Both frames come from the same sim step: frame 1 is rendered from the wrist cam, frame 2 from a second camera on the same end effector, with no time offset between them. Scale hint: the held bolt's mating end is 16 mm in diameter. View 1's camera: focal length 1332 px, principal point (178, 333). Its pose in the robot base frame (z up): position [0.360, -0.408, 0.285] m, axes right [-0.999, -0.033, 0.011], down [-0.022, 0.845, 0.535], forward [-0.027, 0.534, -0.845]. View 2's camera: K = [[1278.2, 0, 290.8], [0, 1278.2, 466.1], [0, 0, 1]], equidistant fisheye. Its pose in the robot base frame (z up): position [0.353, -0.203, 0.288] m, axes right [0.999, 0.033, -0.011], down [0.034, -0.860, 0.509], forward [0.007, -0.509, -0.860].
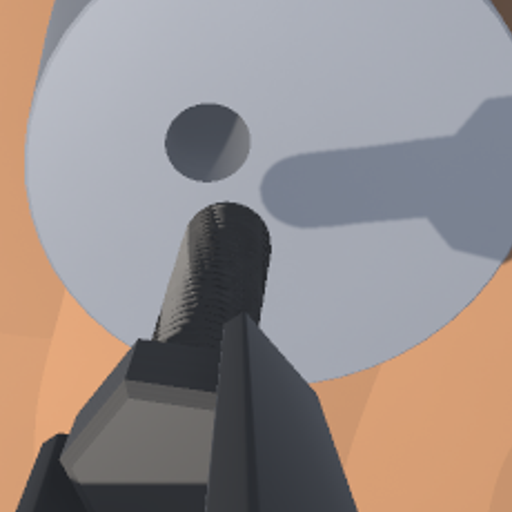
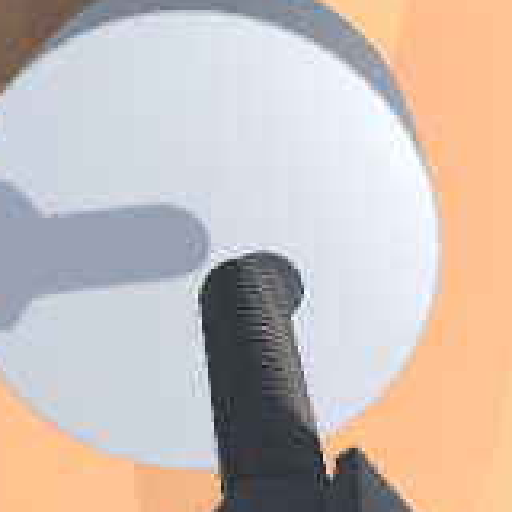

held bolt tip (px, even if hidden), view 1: (228, 241)
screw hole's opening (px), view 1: (207, 143)
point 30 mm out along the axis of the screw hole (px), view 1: (213, 215)
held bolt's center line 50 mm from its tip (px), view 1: (199, 363)
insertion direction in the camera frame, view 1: [-0.01, -0.53, 0.85]
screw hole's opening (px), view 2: (262, 289)
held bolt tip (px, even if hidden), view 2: (241, 293)
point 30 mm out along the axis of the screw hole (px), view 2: (257, 353)
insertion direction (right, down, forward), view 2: [0.01, -0.51, 0.86]
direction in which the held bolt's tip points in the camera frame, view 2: [-0.12, -0.61, 0.78]
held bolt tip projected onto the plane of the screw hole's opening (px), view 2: (247, 248)
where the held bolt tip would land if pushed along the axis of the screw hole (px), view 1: (222, 185)
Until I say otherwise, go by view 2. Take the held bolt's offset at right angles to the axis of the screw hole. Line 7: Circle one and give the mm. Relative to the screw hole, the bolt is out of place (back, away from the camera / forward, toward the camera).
Forward, toward the camera, 8.5 mm
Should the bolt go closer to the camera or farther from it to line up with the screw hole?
Farther
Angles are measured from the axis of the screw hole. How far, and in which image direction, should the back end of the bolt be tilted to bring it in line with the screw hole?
8.1° to the left
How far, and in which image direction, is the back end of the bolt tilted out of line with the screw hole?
8.1° to the right
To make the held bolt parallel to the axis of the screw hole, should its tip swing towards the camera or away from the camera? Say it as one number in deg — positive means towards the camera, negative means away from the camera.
-6.5
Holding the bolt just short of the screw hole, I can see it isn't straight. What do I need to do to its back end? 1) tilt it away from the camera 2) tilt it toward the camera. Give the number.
2
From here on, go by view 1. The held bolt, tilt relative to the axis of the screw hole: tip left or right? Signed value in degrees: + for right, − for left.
6.7
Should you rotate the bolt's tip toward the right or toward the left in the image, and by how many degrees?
Toward the left, 6.7°
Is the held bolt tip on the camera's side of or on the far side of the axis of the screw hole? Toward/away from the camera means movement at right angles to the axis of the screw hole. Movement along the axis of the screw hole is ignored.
far side
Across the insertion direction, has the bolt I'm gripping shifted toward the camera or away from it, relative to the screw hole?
It has shifted away from the camera.
